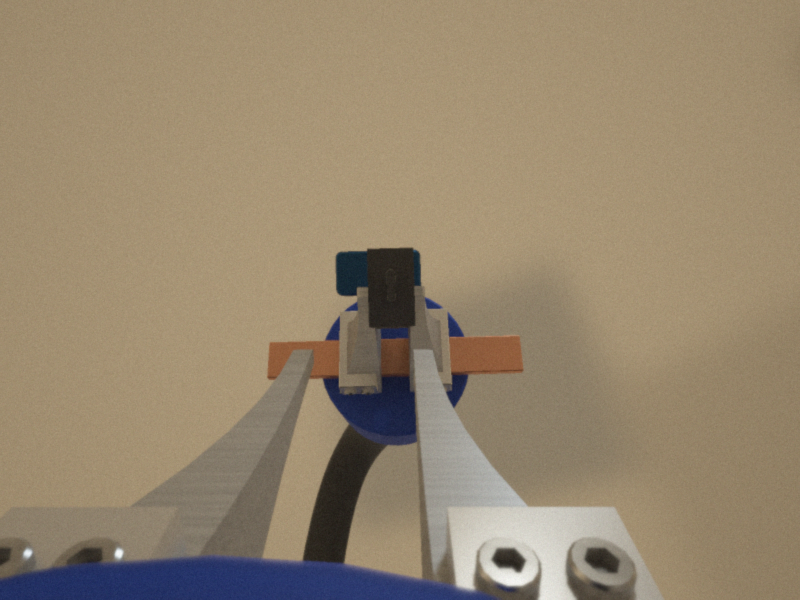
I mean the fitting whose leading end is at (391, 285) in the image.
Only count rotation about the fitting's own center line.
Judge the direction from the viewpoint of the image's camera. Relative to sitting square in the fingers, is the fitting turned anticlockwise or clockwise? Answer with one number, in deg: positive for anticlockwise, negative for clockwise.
0.0

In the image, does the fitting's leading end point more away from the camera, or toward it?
Toward
